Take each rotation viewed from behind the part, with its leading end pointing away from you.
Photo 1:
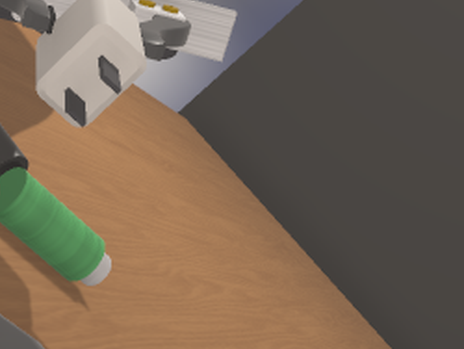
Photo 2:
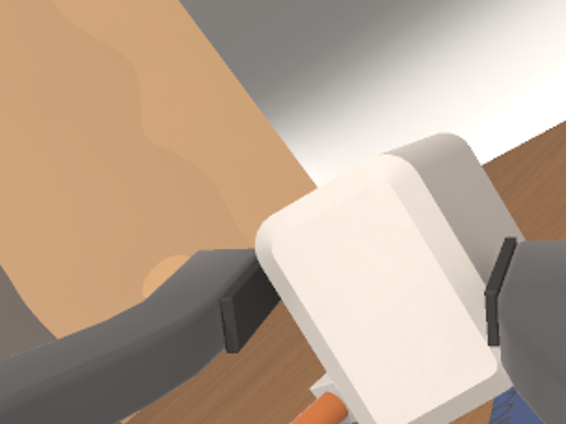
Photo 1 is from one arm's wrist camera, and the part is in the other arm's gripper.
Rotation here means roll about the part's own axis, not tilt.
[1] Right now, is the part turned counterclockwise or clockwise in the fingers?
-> counterclockwise
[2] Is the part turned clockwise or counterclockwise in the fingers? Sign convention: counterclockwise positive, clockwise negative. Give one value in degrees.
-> 28
